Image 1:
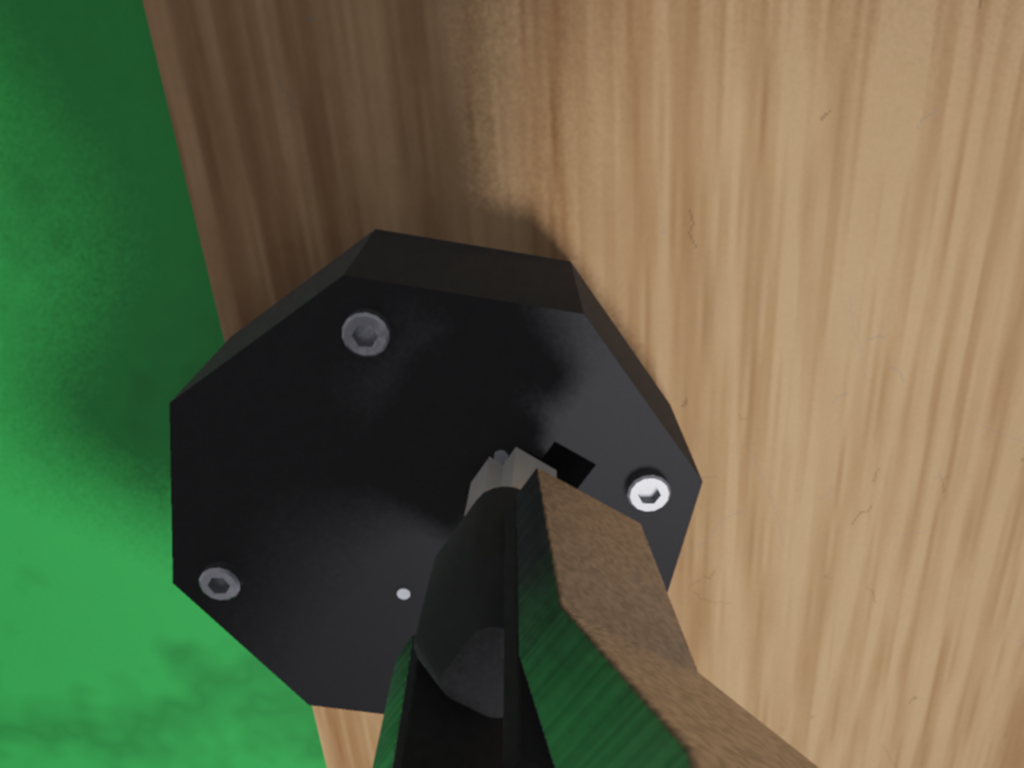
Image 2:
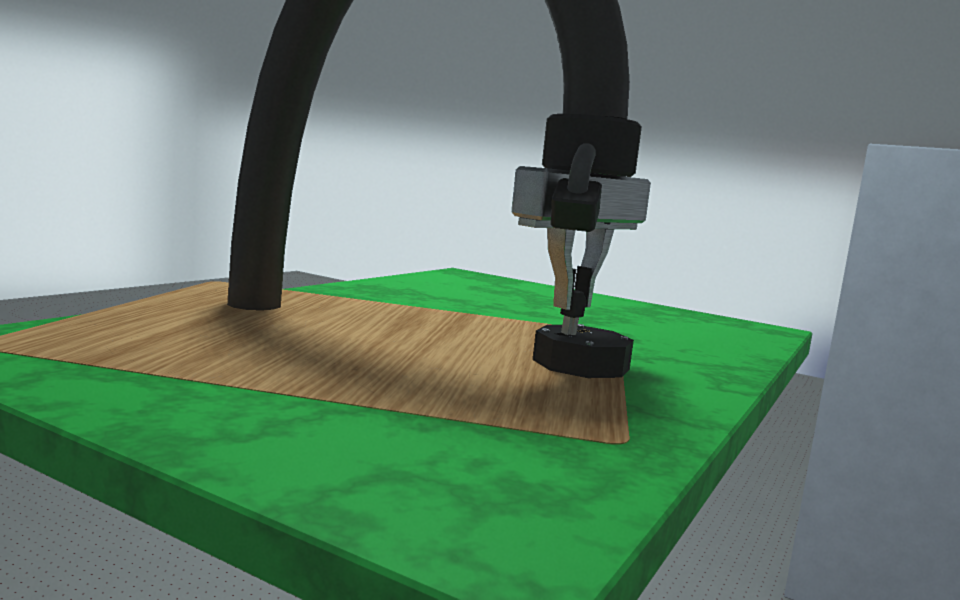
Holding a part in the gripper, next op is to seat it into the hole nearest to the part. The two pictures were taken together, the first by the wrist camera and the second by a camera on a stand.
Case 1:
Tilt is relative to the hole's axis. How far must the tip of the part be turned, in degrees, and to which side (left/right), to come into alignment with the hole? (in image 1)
3 degrees, left
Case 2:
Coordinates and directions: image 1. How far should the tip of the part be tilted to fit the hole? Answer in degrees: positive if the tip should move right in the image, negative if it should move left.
-3°
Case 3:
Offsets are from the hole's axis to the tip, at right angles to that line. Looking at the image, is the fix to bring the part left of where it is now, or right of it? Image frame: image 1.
The fix is to bring it right.
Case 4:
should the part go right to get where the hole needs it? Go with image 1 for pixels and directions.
yes
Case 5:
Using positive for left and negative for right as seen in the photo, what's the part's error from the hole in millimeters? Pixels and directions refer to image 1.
+5 mm
